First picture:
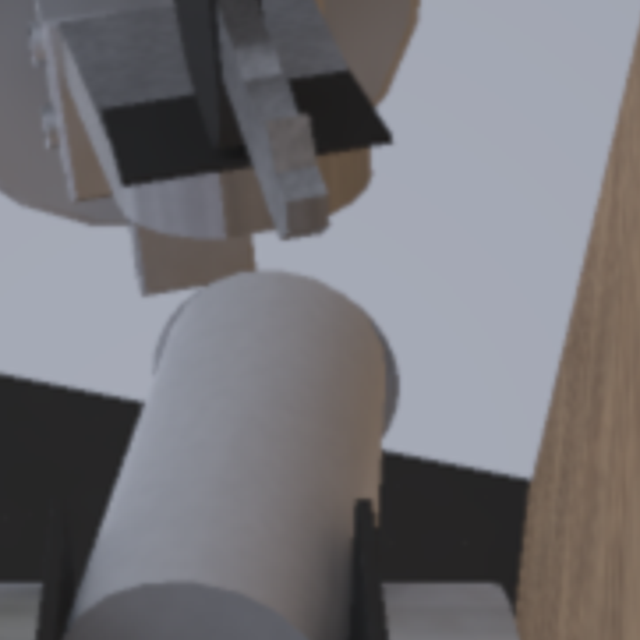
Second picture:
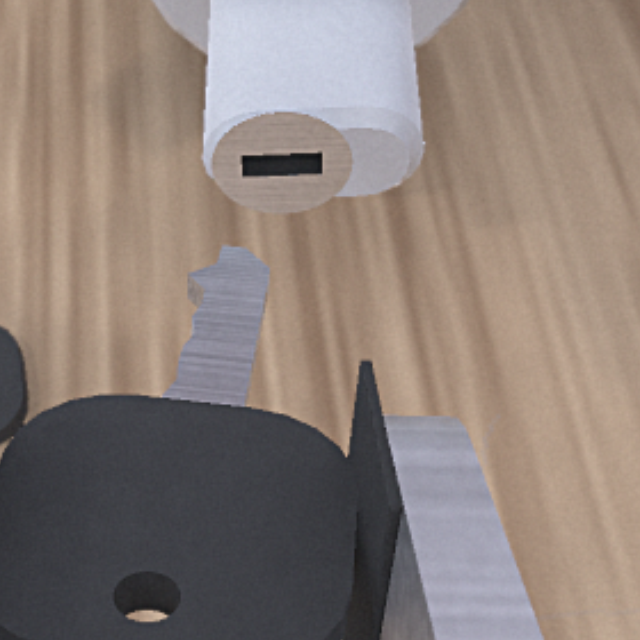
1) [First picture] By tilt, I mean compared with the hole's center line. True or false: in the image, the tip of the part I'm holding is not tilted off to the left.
True

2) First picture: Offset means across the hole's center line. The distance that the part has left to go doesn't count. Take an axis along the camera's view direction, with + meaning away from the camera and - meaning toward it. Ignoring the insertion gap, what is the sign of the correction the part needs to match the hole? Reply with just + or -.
+
